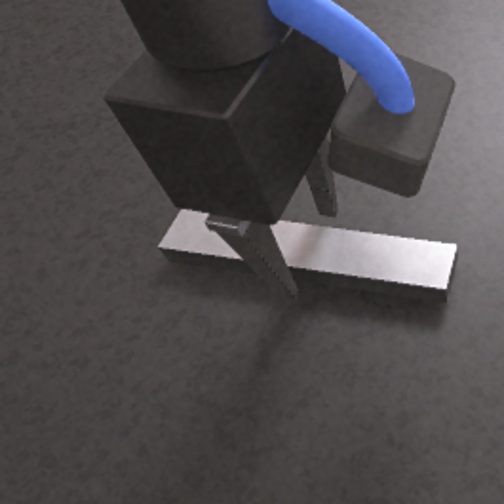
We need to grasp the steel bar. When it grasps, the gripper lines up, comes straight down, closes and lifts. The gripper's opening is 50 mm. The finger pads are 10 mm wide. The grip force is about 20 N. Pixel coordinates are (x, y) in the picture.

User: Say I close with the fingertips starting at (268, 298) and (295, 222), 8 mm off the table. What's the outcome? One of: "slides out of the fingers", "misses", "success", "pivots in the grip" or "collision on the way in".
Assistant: success
